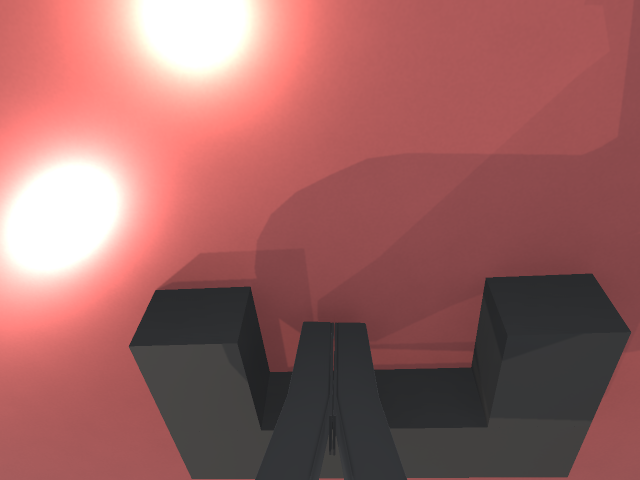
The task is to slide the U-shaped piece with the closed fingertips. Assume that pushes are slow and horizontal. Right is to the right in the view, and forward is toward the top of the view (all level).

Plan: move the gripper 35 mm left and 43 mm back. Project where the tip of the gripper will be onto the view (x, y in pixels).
(225, 427)

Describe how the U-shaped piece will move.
It slides, and turns counterclockwise by about 25° (seen from above).

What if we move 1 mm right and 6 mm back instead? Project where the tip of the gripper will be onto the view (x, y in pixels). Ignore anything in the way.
(337, 357)
